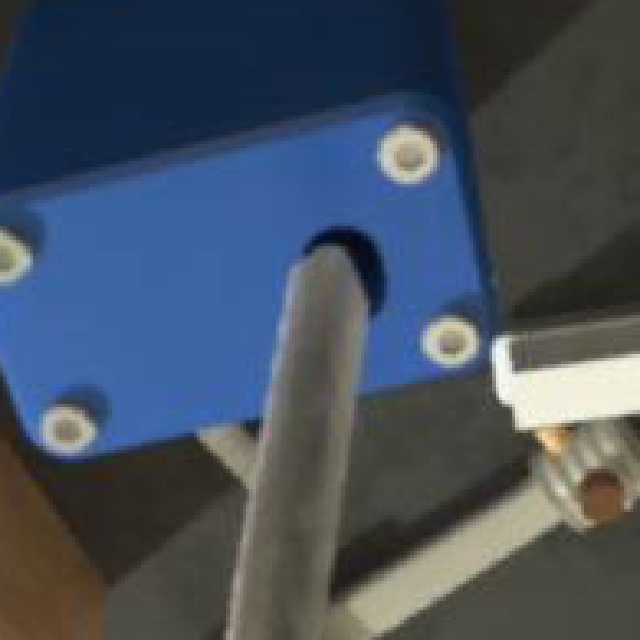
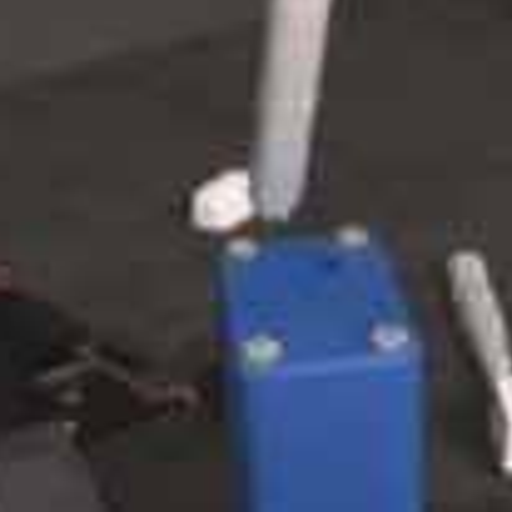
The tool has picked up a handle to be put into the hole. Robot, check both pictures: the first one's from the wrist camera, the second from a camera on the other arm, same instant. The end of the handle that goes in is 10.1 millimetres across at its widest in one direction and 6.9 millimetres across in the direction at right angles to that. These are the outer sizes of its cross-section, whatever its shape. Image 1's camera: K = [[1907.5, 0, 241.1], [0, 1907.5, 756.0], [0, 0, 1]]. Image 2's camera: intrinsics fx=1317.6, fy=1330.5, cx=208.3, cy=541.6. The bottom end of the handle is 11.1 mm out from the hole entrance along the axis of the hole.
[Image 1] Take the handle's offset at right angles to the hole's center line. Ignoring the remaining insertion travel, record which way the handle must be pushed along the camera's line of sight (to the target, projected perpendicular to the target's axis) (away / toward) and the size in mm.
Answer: Away, 6.6 mm
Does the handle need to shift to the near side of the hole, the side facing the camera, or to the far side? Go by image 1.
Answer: far
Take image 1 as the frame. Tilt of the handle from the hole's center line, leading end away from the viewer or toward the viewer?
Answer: Toward
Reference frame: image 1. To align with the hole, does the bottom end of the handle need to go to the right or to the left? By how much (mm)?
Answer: Right, 1.2 mm
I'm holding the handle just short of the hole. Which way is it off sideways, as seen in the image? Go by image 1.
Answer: Left.
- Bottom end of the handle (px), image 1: (333, 269)
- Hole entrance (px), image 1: (344, 277)
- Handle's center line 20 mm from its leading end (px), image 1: (311, 404)
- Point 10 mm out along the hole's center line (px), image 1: (346, 322)
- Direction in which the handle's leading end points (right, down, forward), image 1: [0.13, -0.79, 0.60]
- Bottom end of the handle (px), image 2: (270, 213)
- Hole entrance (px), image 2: (308, 266)
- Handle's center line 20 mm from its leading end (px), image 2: (284, 112)
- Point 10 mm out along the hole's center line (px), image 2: (306, 216)
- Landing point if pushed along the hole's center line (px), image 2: (273, 269)
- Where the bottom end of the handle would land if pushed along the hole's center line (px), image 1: (332, 220)
